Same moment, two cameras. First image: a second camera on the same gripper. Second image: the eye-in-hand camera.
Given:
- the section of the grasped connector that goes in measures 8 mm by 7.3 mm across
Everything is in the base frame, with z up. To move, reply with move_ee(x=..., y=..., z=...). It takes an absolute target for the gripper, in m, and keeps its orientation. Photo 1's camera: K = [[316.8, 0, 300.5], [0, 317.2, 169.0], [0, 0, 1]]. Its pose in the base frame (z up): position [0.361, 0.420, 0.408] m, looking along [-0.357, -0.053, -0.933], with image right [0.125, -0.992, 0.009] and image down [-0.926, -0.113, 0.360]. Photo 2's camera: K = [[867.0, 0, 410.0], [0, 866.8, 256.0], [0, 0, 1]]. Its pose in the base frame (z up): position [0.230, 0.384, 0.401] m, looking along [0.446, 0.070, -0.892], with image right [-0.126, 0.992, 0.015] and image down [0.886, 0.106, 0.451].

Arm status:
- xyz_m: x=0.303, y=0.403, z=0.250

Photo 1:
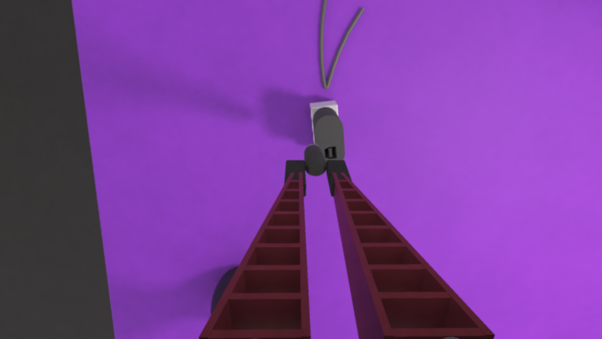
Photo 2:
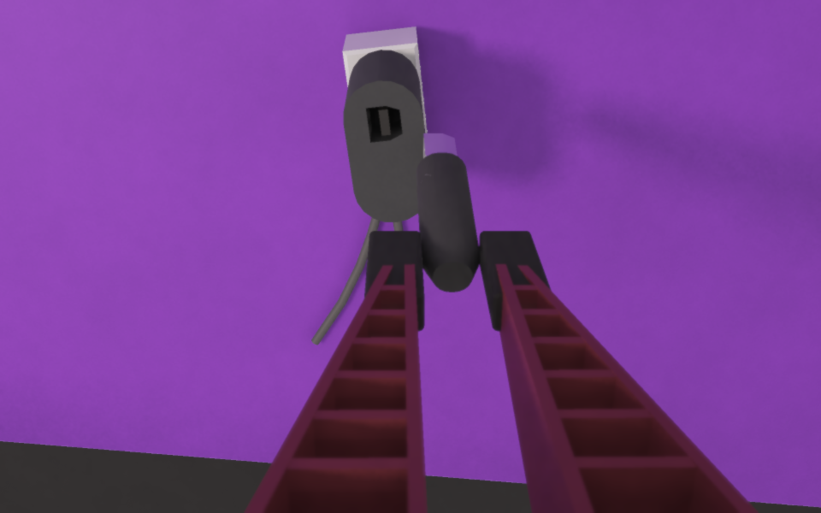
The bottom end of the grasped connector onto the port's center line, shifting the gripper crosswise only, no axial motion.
move_ee(x=0.300, y=0.390, z=0.250)
